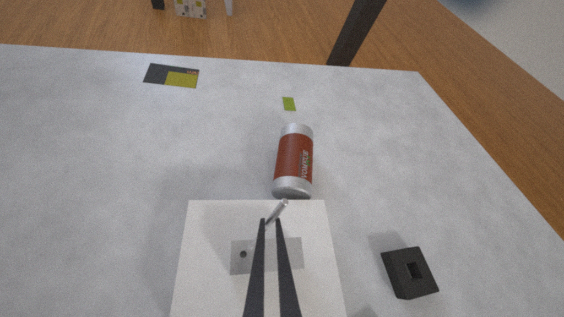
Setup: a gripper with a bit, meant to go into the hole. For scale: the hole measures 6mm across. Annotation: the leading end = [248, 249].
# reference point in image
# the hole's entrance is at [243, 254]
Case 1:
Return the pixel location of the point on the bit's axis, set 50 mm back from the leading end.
[271, 219]

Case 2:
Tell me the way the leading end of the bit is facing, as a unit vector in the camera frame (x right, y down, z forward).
[-0.40, 0.69, 0.61]

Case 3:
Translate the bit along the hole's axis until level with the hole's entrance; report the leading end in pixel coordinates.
[247, 250]

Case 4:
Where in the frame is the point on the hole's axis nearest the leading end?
[244, 252]

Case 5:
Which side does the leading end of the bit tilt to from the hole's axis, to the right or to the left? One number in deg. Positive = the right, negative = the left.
-12

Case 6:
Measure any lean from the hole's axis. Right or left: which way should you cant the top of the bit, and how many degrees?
Left, 12 degrees

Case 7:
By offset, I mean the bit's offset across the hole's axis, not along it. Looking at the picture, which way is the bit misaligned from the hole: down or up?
Up

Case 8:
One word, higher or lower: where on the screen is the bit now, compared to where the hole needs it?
higher

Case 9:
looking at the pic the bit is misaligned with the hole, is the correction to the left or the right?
to the left

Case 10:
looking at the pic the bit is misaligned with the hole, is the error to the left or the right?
to the right

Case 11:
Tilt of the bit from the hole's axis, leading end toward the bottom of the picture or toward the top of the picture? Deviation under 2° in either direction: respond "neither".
down

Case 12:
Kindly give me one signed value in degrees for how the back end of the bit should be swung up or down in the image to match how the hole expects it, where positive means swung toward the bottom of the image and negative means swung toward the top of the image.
+16°

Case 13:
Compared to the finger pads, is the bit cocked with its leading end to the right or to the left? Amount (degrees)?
left, 22°

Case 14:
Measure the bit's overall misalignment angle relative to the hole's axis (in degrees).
20°
